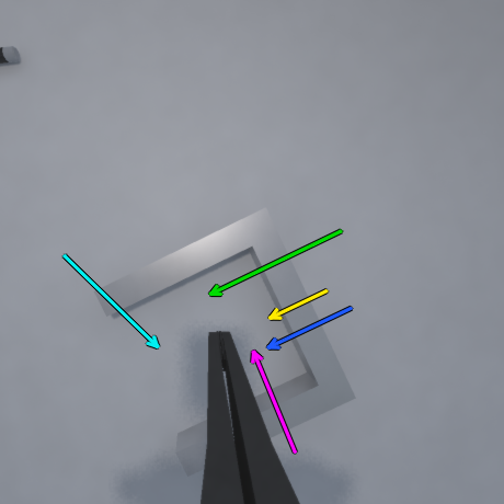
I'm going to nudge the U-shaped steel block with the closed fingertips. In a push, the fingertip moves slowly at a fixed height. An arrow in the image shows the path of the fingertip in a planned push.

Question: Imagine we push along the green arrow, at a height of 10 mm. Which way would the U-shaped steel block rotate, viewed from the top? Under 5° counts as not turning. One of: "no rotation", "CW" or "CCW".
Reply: CCW

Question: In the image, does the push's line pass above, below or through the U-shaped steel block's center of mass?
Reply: Above it

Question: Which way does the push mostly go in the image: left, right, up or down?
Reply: left
